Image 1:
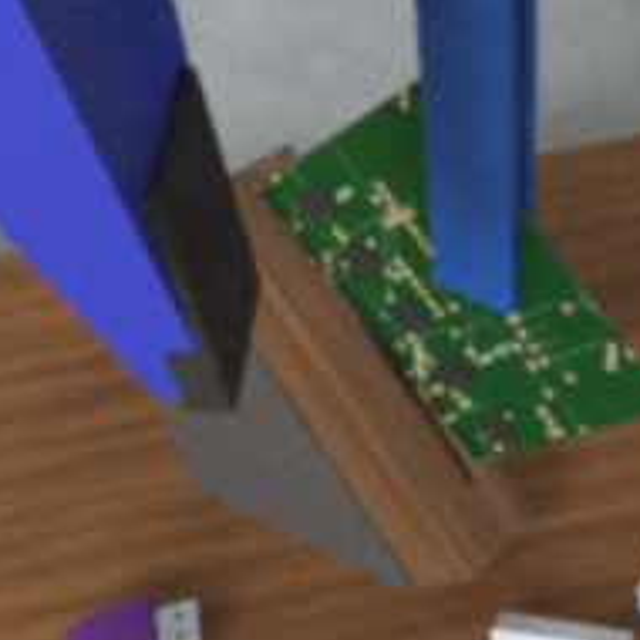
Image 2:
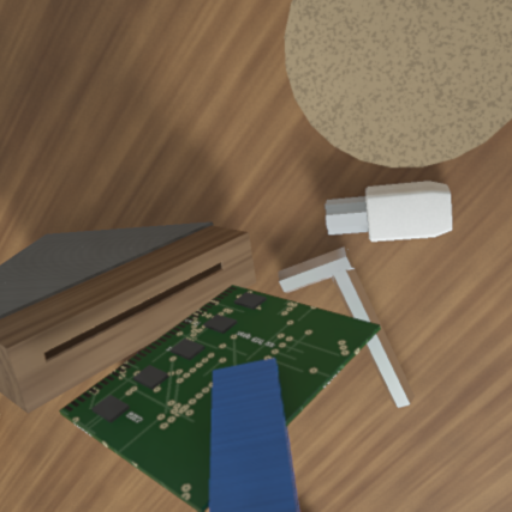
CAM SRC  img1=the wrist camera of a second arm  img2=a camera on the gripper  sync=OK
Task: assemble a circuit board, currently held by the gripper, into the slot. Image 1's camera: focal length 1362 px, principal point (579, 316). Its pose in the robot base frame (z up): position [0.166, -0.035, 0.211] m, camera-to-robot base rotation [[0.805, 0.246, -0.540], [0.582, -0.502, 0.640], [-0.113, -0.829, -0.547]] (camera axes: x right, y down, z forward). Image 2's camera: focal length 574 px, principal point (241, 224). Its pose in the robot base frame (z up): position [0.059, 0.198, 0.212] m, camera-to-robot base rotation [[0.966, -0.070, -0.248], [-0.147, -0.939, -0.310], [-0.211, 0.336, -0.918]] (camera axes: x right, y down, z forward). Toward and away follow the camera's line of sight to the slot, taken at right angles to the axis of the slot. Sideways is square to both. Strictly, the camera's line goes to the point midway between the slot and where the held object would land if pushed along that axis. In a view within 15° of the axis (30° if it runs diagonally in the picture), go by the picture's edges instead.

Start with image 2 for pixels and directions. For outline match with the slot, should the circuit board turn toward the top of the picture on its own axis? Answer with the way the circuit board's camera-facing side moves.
Yes

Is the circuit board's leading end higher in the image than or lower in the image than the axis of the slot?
Lower

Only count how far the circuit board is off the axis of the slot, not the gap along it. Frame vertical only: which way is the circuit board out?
Toward the bottom
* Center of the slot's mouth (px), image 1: (382, 342)
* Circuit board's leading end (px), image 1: (370, 327)
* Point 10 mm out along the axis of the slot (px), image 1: (408, 331)
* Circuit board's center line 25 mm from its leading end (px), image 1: (439, 297)
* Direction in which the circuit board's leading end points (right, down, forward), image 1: [-0.62, 0.23, 0.75]
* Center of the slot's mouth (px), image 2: (144, 305)
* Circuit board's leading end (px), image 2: (156, 341)
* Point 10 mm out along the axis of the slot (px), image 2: (163, 312)
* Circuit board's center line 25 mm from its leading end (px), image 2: (210, 364)
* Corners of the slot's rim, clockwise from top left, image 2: (46, 352), (220, 262), (221, 269), (48, 359)
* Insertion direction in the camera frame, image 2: [-0.71, -0.12, 0.69]
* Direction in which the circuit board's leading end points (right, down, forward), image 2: [-0.71, -0.12, 0.69]
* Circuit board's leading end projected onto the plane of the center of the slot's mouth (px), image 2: (136, 333)
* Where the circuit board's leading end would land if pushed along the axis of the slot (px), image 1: (343, 339)
